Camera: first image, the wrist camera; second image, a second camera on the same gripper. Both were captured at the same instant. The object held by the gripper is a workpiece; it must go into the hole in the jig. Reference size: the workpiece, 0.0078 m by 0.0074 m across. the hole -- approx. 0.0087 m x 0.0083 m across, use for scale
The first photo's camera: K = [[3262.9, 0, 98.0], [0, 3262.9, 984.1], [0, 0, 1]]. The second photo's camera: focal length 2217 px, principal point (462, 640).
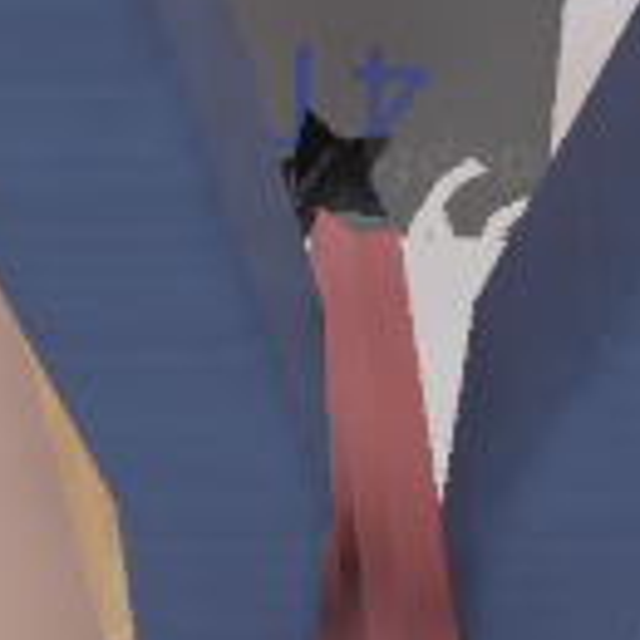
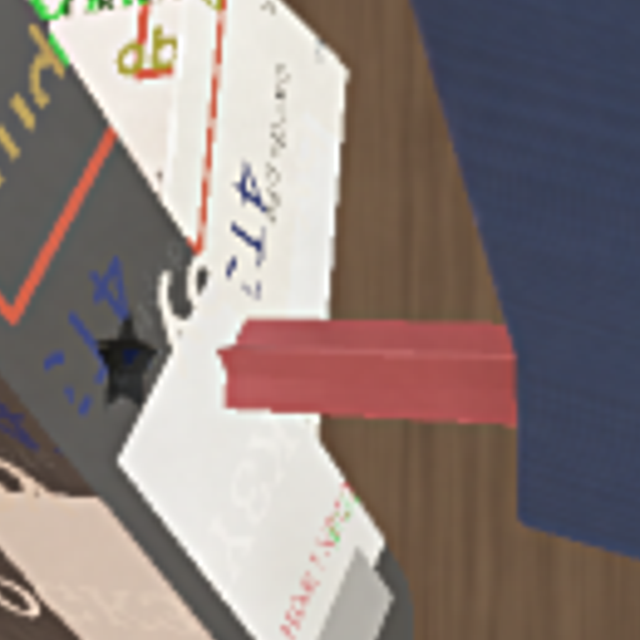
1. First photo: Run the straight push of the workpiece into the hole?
Yes. It's lined up and straight, so push it straight in.
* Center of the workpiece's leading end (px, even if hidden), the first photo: (338, 264)
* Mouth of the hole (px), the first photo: (327, 178)
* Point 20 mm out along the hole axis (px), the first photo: (346, 343)
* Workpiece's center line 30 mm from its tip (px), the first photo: (371, 547)
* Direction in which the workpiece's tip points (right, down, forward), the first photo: [0.00, -0.65, 0.76]
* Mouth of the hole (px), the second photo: (128, 364)
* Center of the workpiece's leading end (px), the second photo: (238, 368)
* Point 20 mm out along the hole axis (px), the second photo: (335, 373)
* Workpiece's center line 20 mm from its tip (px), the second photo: (457, 377)
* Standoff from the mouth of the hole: 11 mm
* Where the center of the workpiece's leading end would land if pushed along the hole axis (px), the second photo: (128, 363)
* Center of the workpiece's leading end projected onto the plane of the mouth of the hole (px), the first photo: (328, 177)
